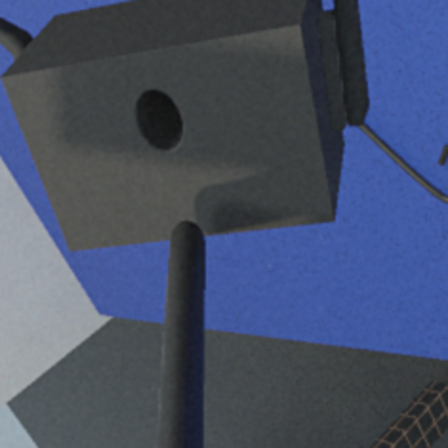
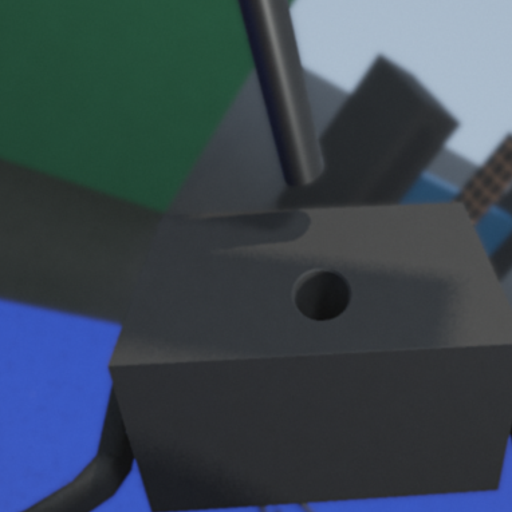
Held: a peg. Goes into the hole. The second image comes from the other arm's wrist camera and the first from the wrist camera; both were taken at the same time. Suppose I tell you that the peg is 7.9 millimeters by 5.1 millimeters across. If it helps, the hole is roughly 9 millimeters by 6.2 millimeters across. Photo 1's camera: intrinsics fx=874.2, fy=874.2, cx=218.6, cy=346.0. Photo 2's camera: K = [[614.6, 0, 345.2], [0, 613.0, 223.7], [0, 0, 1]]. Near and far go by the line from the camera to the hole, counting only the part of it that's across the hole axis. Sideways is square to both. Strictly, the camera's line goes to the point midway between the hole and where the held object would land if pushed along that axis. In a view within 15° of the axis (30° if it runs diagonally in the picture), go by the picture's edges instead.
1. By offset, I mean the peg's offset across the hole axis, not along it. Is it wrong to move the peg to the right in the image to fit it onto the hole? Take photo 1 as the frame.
Yes

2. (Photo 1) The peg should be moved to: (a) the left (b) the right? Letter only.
a

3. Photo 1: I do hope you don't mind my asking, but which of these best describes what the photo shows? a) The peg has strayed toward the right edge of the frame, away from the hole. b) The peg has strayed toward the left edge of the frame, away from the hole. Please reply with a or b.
a

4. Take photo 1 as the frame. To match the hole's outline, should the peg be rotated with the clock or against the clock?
against

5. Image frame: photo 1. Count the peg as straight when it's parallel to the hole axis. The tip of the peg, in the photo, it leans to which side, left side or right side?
left

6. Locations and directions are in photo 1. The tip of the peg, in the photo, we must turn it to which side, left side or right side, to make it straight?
right

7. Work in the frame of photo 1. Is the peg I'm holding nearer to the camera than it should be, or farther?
It's farther than it should be.

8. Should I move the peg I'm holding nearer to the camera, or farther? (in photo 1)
I should move it nearer.
